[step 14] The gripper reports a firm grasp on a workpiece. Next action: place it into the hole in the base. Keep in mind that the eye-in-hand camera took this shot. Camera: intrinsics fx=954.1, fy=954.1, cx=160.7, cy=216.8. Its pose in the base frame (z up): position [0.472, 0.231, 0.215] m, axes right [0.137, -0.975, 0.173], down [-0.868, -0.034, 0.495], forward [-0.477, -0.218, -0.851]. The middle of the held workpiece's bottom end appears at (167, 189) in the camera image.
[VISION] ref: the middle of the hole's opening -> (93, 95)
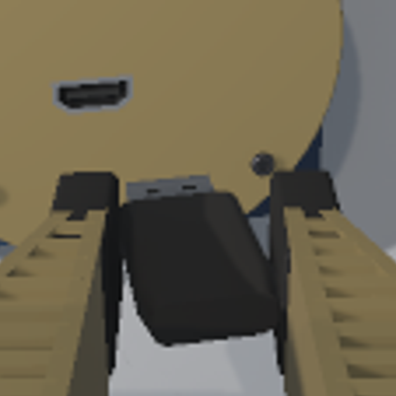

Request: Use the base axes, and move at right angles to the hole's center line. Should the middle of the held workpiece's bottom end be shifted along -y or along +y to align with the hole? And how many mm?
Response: +y, 7.3 mm

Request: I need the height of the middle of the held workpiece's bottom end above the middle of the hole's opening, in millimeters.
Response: 45.5 mm

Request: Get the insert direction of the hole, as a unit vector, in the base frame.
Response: [0.00, 0.00, -1.00]

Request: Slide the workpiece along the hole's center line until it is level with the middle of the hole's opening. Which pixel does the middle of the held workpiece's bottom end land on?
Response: (128, 87)

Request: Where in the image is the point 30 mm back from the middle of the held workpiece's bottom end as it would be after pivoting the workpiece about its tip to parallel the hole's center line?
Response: (204, 288)

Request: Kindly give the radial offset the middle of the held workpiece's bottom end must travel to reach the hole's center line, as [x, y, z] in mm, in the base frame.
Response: [-2.2, 7.3, 0.0]

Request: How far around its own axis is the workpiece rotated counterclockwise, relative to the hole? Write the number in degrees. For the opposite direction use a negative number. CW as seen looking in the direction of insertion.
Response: 0

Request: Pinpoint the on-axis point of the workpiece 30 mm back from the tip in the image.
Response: (204, 288)

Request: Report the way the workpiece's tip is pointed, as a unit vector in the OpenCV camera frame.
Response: [-0.17, -0.50, 0.85]

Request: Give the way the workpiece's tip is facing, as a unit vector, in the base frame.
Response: [0.00, 0.00, -1.00]
